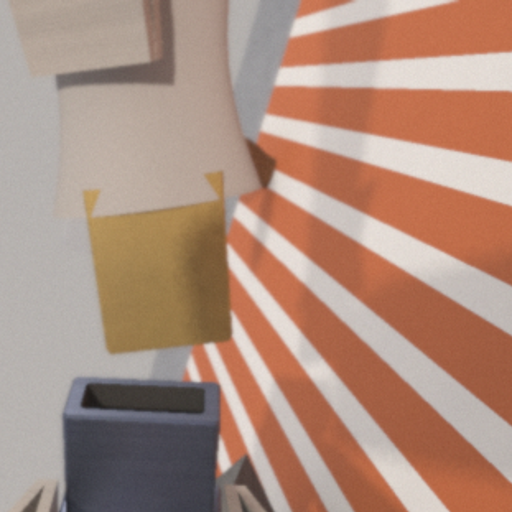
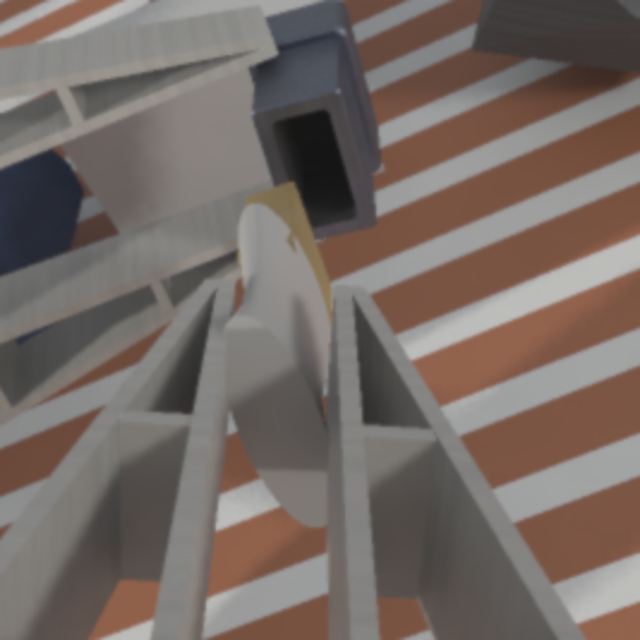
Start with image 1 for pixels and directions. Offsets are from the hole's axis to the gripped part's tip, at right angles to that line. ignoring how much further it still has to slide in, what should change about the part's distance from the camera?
make it farther

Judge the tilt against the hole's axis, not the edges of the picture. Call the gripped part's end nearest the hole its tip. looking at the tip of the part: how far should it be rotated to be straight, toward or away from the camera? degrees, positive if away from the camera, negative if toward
+2°

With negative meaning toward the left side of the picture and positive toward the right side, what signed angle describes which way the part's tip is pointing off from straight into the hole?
+8°

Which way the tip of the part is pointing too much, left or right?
It points too much to the right.

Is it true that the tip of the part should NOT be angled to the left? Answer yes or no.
no

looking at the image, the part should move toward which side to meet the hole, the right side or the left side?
the left side

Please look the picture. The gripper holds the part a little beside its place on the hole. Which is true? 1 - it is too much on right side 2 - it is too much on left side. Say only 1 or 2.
1

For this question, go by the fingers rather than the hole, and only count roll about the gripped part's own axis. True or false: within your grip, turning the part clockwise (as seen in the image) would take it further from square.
False

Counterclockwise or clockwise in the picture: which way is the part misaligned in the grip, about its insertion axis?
counterclockwise

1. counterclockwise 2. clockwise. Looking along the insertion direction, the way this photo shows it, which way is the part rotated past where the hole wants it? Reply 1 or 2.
1

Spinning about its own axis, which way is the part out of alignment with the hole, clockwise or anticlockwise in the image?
It's out anticlockwise.
